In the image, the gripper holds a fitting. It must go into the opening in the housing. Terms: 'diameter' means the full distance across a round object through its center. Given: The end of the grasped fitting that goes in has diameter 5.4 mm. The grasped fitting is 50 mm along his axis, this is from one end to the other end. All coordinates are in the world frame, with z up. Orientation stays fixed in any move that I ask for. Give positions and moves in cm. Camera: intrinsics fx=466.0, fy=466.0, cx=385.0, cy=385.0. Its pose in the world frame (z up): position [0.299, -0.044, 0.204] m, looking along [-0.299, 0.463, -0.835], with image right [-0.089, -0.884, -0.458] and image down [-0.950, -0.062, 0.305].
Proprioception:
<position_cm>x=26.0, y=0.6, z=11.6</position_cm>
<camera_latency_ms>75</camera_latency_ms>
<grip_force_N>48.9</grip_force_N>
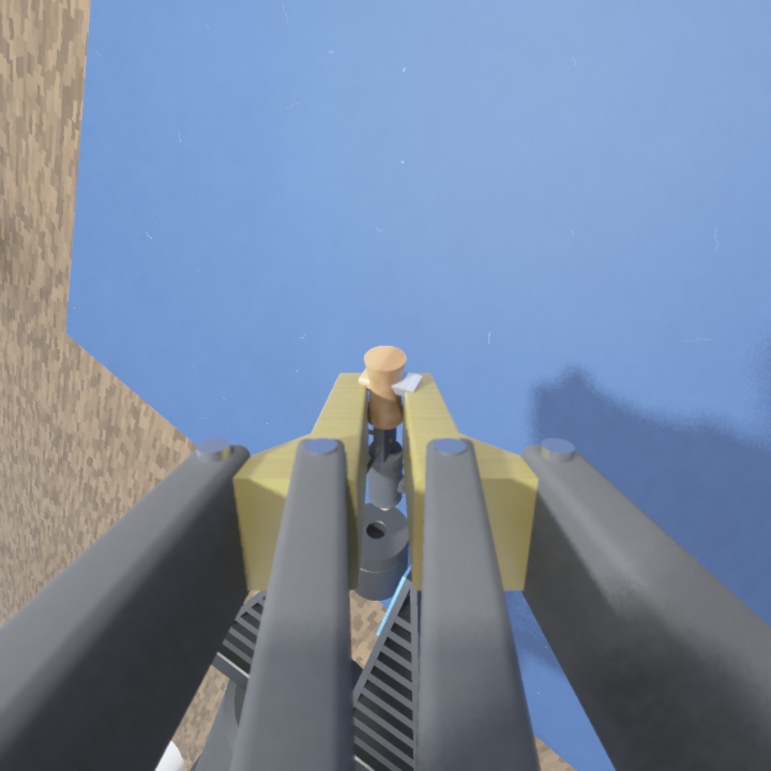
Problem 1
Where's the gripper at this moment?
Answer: x=26.0, y=0.6, z=11.6
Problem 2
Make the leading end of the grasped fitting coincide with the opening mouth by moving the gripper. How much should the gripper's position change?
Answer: x=-1.1, y=0.6, z=-0.4
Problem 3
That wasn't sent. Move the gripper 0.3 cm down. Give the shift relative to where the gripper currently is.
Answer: x=0.0, y=0.0, z=-0.3
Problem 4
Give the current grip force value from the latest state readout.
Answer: 48.9 N
